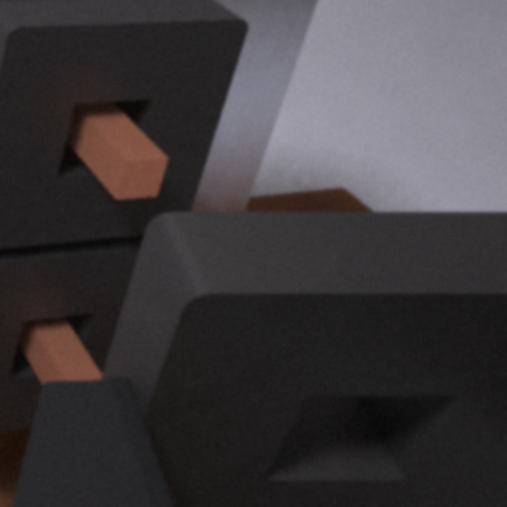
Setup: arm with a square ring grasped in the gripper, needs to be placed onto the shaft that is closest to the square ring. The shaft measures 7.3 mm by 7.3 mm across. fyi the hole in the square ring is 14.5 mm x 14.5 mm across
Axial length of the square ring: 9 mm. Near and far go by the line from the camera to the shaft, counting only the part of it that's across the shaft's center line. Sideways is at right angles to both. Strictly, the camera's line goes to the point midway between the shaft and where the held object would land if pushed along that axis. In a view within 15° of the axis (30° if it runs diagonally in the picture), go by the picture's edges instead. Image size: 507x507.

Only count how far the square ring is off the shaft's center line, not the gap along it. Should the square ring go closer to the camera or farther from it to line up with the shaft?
Farther
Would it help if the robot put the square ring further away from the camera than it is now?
Yes
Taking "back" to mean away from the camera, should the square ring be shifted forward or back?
back
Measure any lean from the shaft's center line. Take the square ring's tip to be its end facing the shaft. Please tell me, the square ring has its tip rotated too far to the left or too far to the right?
Too far to the right.
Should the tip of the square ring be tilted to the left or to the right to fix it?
The tip should be tilted to the left.
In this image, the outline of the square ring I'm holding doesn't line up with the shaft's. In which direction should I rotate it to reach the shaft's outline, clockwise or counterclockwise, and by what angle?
Clockwise, 5°.
